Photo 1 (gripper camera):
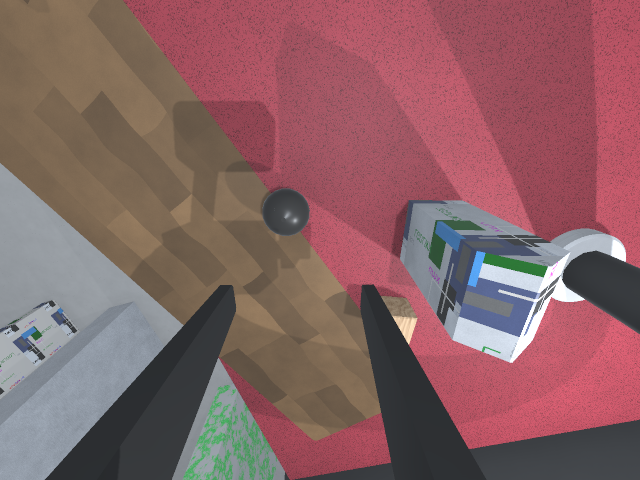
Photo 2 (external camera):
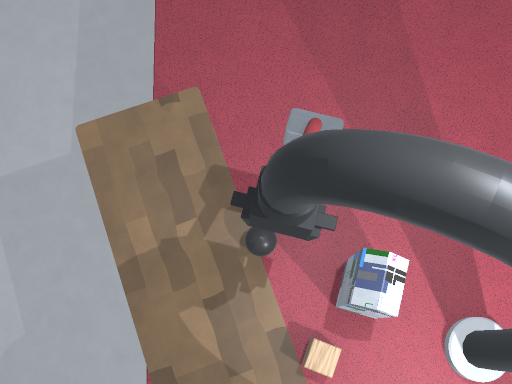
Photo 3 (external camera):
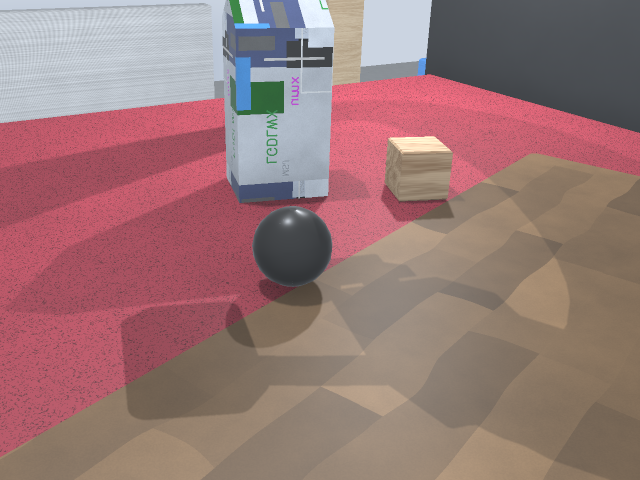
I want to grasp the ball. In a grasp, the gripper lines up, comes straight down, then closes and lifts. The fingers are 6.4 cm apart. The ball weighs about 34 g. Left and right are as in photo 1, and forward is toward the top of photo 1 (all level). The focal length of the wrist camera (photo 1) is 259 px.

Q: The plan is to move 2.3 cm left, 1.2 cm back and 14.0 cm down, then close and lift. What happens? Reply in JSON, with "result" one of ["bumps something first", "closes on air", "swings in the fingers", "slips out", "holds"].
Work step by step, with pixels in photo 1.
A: Open fingertips: [253, 226] and [316, 225]
Their height above the table: 2.8 cm
Way in: clear.
The fingers overlap it by 1.9 cm from their tips.
Width at the pads: 4.4 cm
Once gripped, the pads press on it about 20° from head-on.
Weight: about 34 g
Center of mass: [286, 212], 1.3 cm horizontally from the middle of where it's gripped
The pads can hold that.
Answer: {"result": "holds"}

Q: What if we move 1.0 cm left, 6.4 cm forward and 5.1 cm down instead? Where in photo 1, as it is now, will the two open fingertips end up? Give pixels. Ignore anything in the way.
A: [229, 155] and [337, 155]

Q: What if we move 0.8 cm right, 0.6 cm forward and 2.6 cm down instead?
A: [259, 262] and [368, 262]

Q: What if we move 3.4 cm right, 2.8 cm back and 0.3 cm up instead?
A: [303, 343] and [421, 342]

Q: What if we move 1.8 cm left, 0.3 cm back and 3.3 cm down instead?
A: [221, 269] and [323, 269]
